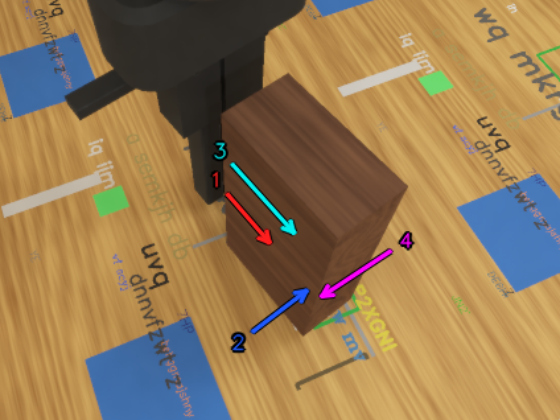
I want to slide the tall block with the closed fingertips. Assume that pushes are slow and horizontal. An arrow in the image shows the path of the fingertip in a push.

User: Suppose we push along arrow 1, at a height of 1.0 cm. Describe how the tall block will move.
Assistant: It slides along with almost no turn.
